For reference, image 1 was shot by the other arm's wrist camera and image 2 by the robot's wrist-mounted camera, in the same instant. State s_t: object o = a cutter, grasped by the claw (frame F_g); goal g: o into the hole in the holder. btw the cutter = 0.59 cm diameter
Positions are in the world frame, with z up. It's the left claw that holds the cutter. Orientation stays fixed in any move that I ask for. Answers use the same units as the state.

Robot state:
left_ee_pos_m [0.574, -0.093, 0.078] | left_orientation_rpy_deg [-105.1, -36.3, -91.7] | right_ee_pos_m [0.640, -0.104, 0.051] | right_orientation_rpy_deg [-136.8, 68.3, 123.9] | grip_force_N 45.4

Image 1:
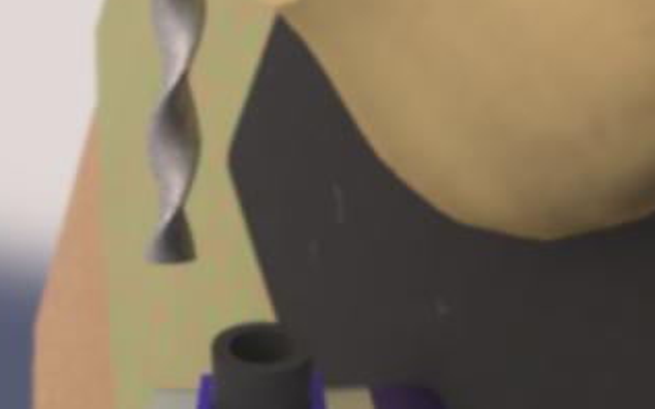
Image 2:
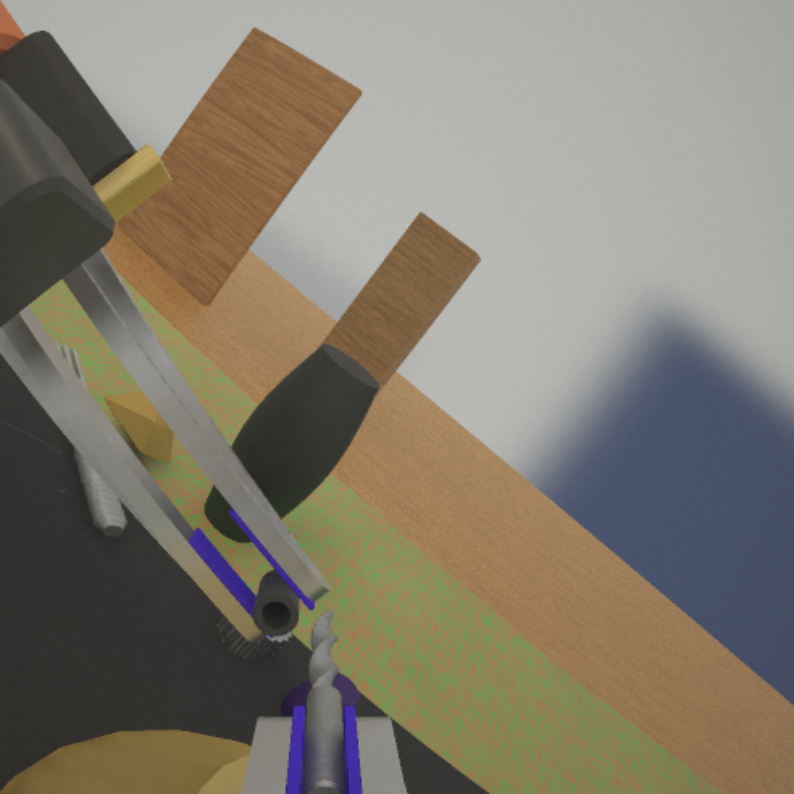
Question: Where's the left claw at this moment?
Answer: [0.574, -0.093, 0.078]
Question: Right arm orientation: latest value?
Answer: [-136.8, 68.3, 123.9]
